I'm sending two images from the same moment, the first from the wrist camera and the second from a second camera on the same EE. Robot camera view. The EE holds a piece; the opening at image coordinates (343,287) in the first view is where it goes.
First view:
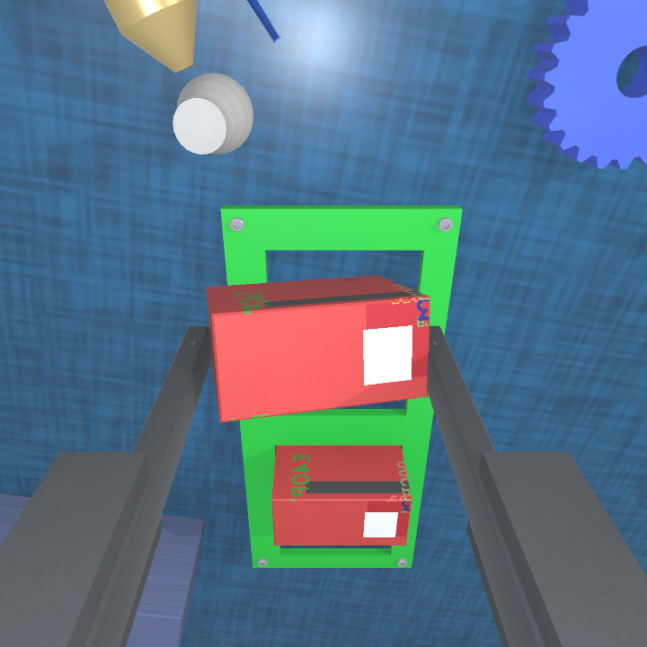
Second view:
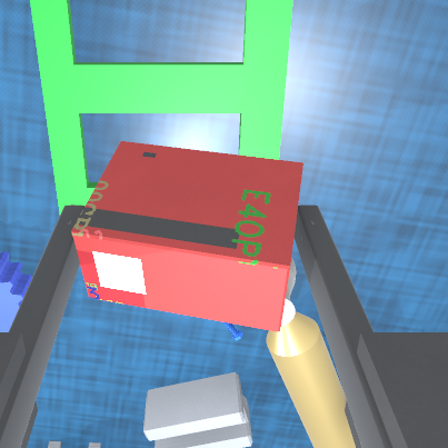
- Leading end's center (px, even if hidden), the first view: [296, 322]
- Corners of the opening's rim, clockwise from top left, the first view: [265, 250], [424, 250], [416, 321], [268, 321]
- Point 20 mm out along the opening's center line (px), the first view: [346, 311]
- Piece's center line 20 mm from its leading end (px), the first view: [309, 337]
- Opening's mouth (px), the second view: [161, 152]
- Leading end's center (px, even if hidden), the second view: [209, 185]
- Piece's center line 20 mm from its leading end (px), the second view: [196, 228]
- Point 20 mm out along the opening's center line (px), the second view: [158, 174]
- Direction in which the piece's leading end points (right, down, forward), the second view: [0.23, -0.67, 0.70]
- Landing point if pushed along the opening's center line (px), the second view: [207, 151]
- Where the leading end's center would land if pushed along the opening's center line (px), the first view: [298, 287]

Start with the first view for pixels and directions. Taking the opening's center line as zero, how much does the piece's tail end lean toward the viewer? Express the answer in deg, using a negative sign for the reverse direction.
+15

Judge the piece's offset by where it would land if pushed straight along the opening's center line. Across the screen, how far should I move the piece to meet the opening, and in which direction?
17 mm to the right

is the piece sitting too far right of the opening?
no

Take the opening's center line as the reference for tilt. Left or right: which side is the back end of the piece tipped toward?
Right

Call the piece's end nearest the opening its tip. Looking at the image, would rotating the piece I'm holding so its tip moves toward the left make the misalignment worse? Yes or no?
Yes

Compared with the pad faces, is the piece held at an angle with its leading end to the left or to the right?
Left
